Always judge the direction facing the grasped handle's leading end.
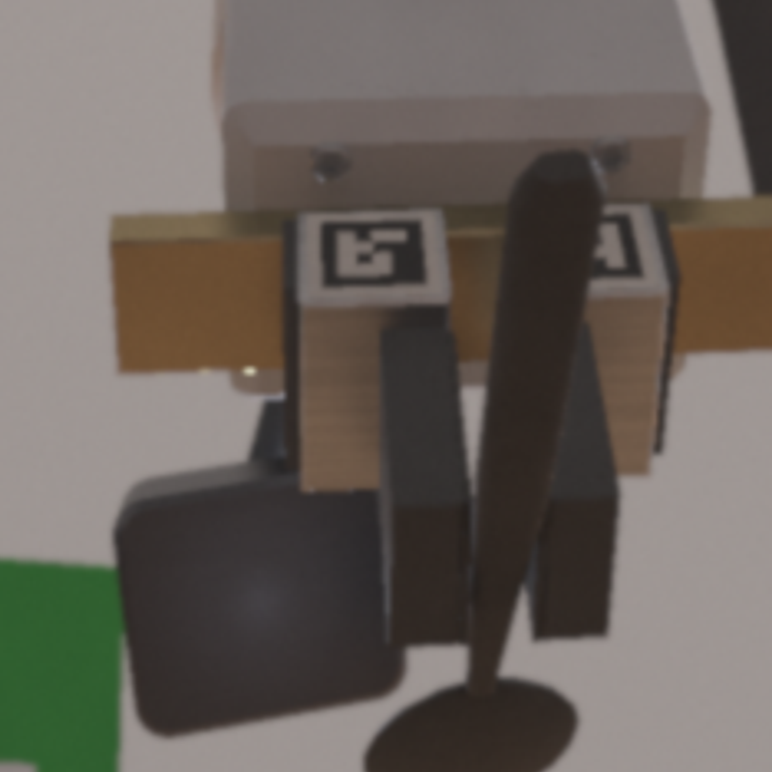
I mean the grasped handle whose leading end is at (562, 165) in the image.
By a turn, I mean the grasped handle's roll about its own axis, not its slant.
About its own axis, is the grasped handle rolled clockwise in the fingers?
No
